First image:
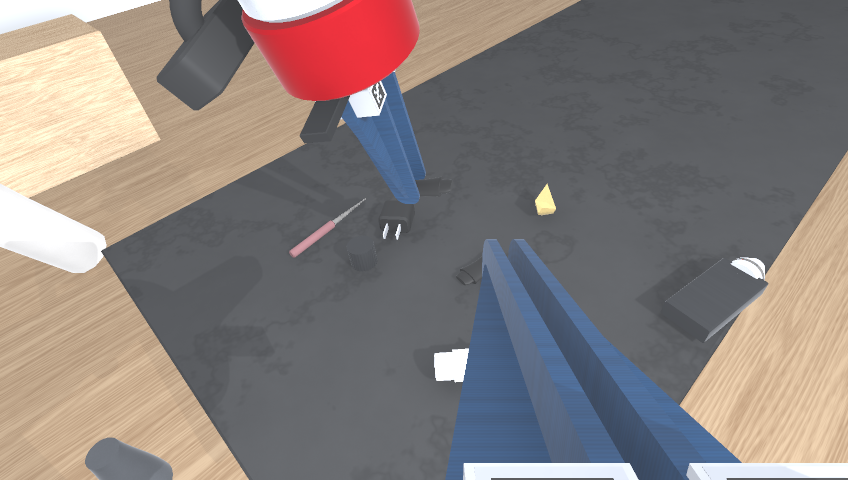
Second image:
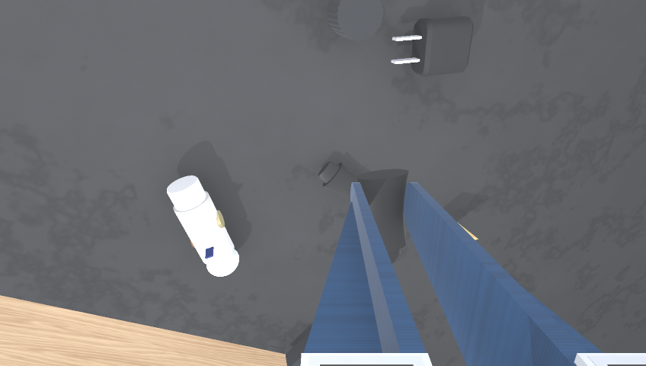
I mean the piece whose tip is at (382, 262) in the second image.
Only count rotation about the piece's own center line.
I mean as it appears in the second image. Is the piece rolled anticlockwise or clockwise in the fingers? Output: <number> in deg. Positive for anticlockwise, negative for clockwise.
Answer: 12.7
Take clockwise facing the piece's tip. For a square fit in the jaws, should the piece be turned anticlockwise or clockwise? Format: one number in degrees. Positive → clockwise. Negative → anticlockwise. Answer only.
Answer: -12.7
